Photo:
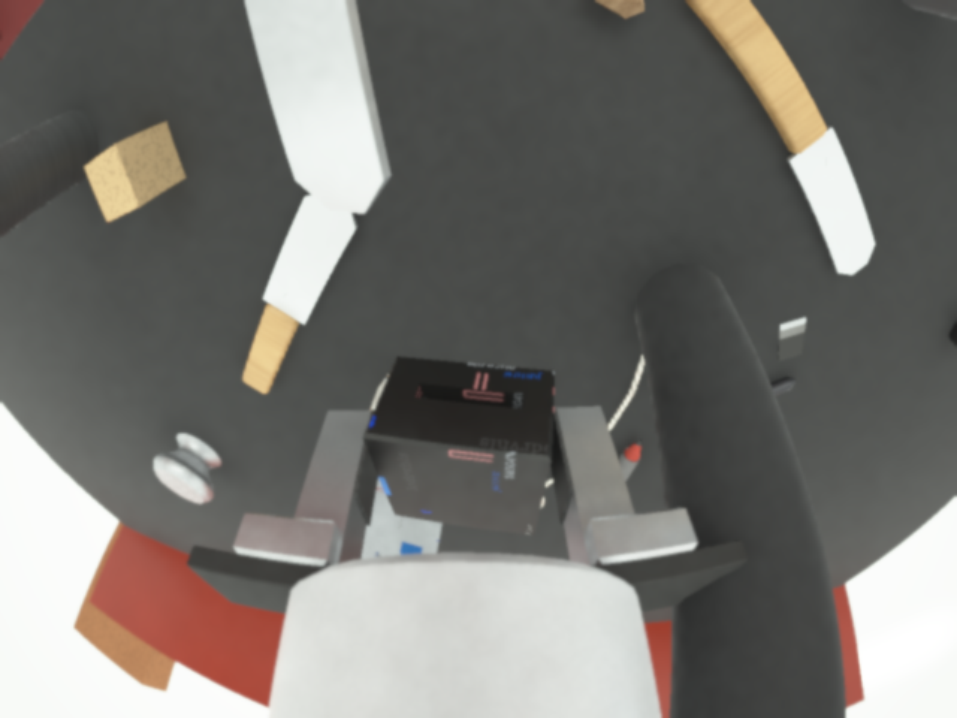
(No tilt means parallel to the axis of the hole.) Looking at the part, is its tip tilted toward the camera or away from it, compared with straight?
away

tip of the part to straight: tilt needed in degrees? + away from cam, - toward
-3°

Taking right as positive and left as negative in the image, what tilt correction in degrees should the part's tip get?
-5°

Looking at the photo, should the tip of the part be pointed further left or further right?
It should be pointed further left.

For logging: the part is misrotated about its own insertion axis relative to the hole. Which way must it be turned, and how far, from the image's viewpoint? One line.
counterclockwise 18 degrees

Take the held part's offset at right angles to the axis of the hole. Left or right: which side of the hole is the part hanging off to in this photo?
left

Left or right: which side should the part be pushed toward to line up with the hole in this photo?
right

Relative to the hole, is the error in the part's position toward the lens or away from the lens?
Away from the lens

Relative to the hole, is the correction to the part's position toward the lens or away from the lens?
Toward the lens

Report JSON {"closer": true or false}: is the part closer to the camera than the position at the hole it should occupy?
{"closer": false}
